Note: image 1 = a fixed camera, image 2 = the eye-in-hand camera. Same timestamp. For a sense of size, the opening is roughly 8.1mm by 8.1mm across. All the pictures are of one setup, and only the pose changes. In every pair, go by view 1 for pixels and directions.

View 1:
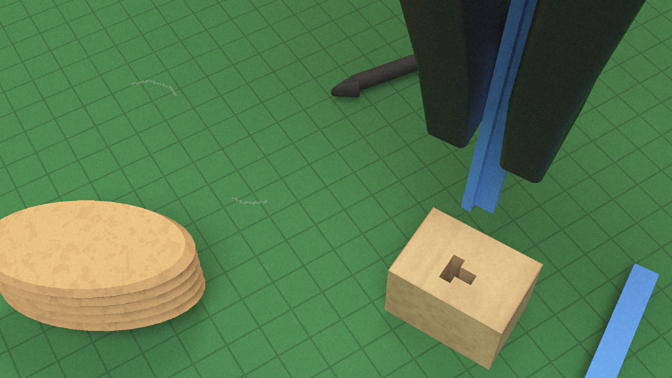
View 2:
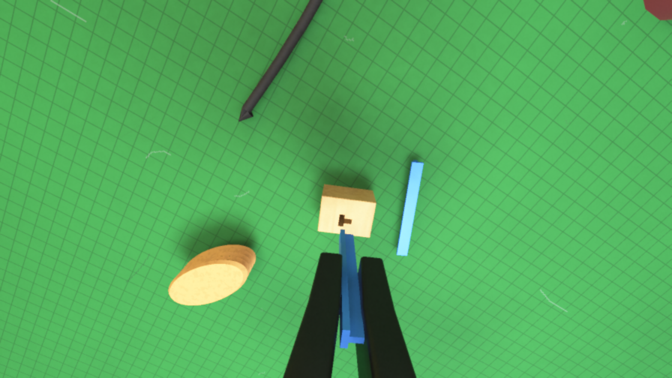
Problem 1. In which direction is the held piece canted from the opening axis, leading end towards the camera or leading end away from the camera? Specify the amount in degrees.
0°
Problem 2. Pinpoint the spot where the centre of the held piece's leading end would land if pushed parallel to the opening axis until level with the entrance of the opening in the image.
(467, 261)
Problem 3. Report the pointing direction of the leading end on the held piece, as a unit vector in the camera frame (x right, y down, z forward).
[-0.01, 0.57, 0.82]
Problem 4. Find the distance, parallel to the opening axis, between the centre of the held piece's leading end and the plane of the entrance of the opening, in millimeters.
26.8 mm

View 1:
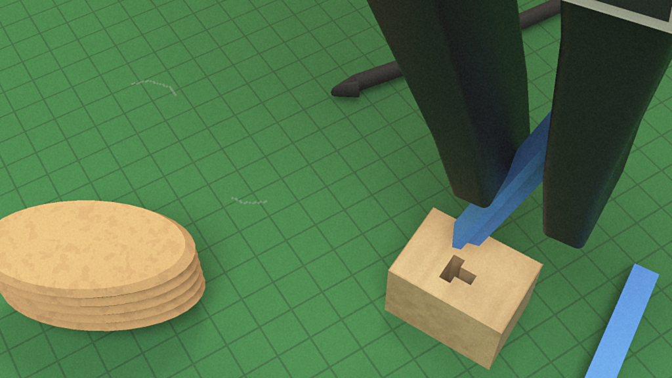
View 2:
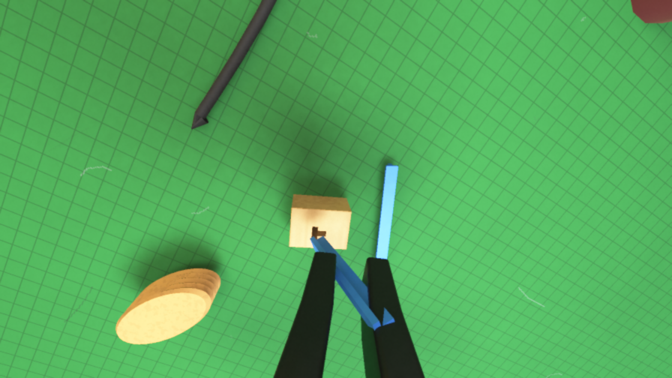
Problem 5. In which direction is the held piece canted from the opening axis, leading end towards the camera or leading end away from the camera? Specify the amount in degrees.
1° away
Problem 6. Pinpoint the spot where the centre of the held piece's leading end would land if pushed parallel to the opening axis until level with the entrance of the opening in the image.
(460, 264)
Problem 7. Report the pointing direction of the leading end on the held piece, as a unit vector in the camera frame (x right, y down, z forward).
[-0.27, 0.48, 0.84]
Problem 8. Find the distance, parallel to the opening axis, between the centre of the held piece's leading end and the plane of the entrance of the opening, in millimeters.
13.0 mm

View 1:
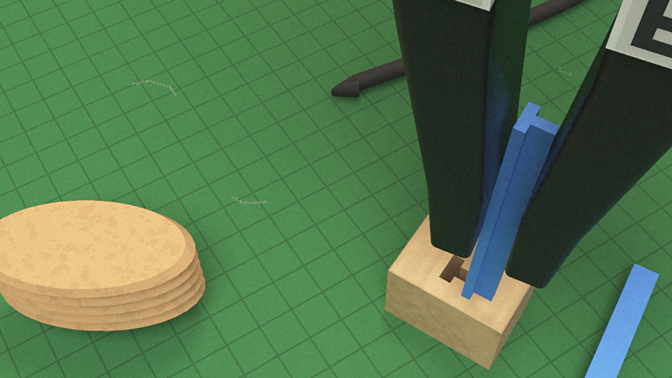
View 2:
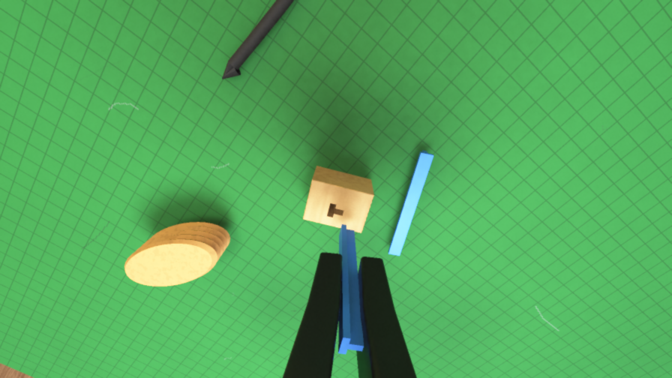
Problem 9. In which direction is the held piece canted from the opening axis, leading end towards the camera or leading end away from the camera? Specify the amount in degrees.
1° away
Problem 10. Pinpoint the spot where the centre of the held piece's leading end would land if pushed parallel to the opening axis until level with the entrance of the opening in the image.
(476, 304)
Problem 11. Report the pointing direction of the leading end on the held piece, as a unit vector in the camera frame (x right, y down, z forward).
[-0.01, 0.55, 0.83]
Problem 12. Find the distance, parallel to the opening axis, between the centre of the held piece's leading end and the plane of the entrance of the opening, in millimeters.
7.2 mm

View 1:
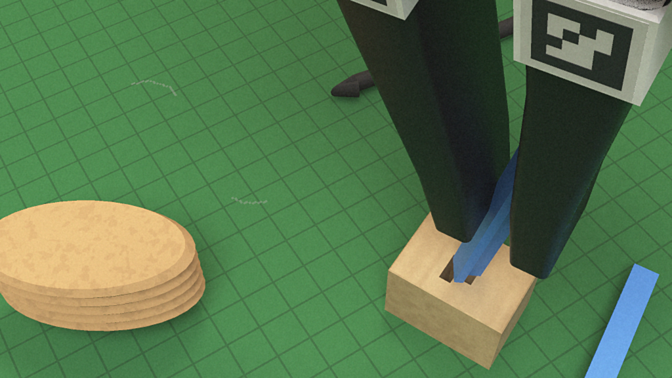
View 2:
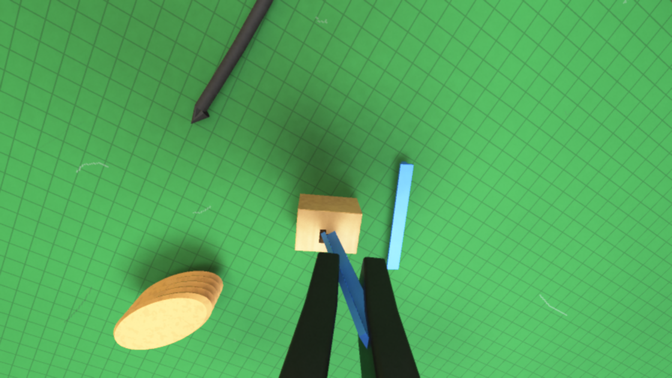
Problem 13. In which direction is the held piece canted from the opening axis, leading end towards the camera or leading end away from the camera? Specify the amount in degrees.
2° away
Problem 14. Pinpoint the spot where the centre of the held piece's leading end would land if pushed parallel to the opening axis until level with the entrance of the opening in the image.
(466, 272)
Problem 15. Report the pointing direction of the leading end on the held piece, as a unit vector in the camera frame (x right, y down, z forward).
[-0.13, 0.50, 0.85]
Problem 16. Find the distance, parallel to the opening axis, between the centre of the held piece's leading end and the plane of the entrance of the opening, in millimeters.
0.7 mm

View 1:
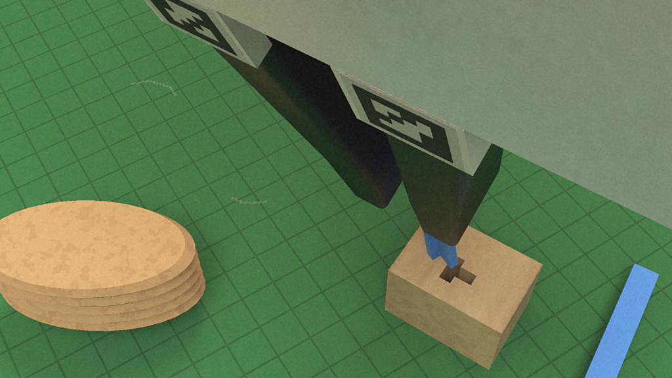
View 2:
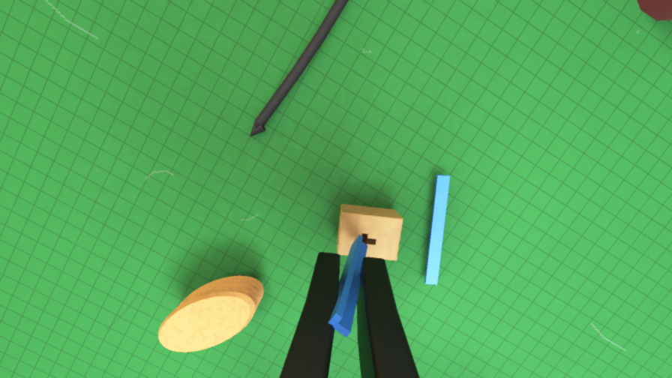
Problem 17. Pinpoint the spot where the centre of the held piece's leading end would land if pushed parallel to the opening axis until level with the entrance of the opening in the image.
(445, 265)
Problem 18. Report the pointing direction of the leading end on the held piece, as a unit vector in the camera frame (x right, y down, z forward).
[0.19, 0.59, 0.78]
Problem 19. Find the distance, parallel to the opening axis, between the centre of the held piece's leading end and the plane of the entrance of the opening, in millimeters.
4.4 mm
